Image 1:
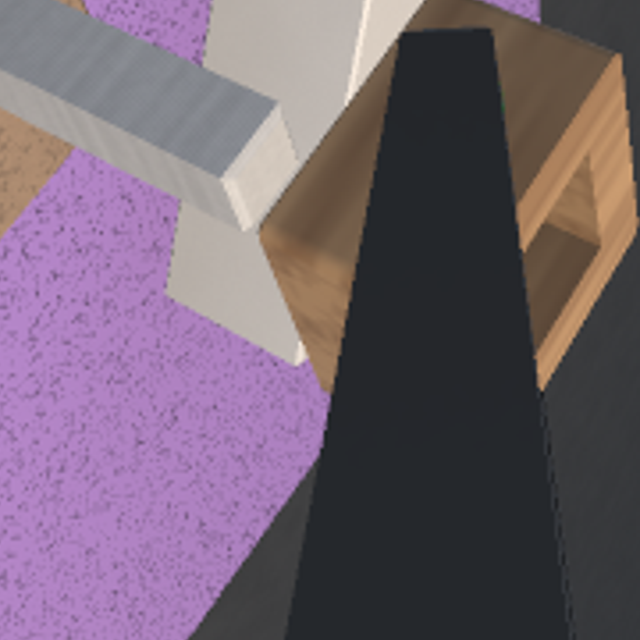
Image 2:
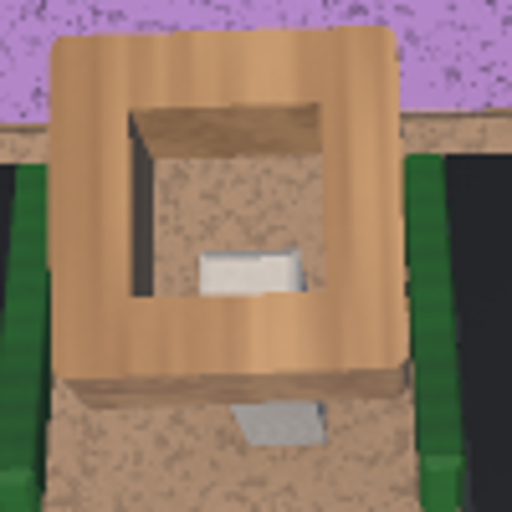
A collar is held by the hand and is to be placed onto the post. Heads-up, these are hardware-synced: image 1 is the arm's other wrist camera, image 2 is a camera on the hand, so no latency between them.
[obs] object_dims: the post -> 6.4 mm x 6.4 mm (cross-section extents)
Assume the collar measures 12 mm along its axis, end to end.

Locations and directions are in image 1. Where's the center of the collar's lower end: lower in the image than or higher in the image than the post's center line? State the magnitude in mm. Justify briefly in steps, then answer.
Leading end at (377, 190), post at (268, 171)
Gap along the axis ≈ 7.0 mm
Pushed straight on, it lands at (286, 146)
Its miss has a component of 29.7 px toward the top of the picture
Scale that way ≈ 15.81 px/mm
Offset = 29.7 / 15.81 = 1.9 mm
=> higher, 1.9 mm
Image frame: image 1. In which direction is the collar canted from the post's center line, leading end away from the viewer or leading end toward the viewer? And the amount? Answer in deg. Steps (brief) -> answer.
If it were straight, the collar would be seen about 66° from end-on
It's seen about 66° from end-on
Its tail end leans 66 - 66 = 0°
=> 0°
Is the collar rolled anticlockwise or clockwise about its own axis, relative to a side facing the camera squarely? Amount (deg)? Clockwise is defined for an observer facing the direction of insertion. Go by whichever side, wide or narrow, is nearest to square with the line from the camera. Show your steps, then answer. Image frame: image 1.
Across its leading end, its midline runs from (288, 317) to (459, 73)
Square to the camera, that would run from (310, 338) to (444, 45)
So it's rolled about 24° clockwise
=> clockwise, 24°
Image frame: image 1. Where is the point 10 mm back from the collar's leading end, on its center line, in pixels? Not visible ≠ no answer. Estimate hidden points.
(518, 255)
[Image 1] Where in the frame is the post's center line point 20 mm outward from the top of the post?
(544, 305)
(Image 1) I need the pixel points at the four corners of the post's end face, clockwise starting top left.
(282, 117), (298, 162), (253, 224), (235, 180)
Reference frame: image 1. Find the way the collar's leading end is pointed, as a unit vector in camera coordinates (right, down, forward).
[-0.81, -0.31, 0.49]
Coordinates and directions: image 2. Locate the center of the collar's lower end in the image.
(242, 243)
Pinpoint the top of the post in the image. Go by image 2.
(249, 297)
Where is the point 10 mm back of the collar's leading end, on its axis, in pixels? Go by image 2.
(229, 208)
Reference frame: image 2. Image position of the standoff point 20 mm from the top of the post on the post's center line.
(226, 232)
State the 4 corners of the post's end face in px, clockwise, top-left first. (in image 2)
(207, 258), (289, 256), (291, 336), (209, 339)
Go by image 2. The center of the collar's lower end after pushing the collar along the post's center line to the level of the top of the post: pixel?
(249, 265)
